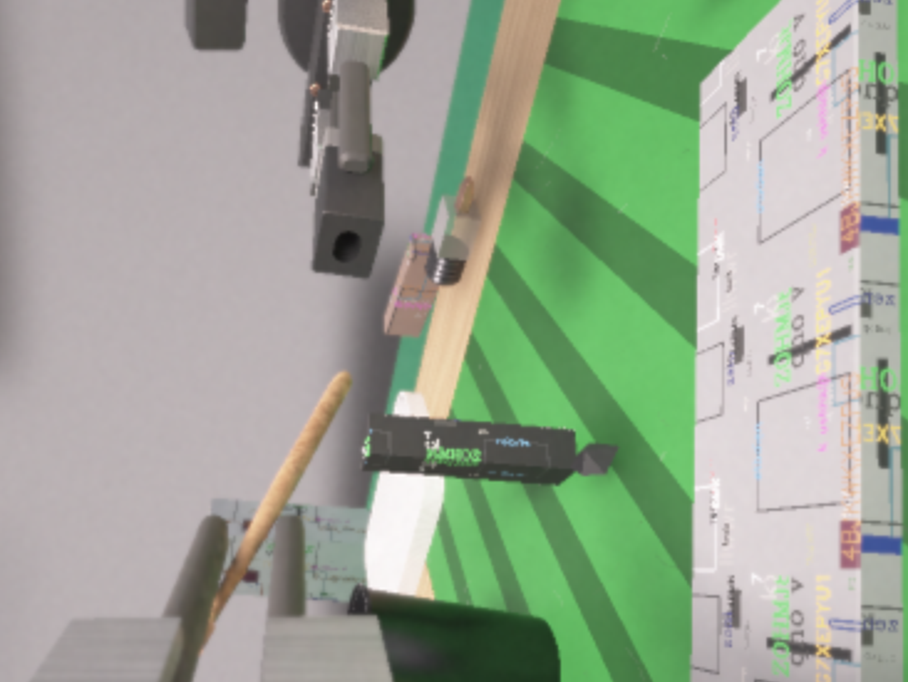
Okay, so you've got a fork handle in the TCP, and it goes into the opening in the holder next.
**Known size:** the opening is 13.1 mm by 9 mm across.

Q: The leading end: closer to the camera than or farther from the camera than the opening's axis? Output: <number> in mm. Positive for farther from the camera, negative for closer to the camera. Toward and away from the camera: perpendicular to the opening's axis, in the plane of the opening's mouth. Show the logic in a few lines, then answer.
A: Leading end at (344, 378), opening at (346, 247)
Gap along the axis ≈ 54.2 mm
Pushed straight in, it lands at (346, 257)
Its miss has a component of 9.8 px farther from the camera
Scale that way ≈ 2.42 px/mm
Offset = 9.8 / 2.42 = 4.0 mm
Answer: +4.0
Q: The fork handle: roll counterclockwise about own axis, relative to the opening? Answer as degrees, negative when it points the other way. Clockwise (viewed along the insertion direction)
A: -17
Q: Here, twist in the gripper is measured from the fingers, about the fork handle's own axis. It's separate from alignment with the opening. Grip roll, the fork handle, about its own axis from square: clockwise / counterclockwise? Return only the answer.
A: clockwise
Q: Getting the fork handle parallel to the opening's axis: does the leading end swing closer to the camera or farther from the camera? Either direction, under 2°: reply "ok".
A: closer
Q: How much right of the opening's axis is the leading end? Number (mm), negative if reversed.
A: -0.3
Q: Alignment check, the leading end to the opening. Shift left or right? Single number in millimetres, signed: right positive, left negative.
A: +0.3
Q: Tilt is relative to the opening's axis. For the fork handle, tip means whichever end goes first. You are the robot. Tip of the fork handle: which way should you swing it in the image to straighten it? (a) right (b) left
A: b
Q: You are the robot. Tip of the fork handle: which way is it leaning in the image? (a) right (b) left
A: a
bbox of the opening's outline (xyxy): [332, 231, 361, 262]
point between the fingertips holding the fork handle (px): (252, 534)
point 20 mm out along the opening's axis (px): (346, 288)
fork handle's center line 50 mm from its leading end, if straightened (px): (342, 521)
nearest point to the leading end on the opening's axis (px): (345, 369)
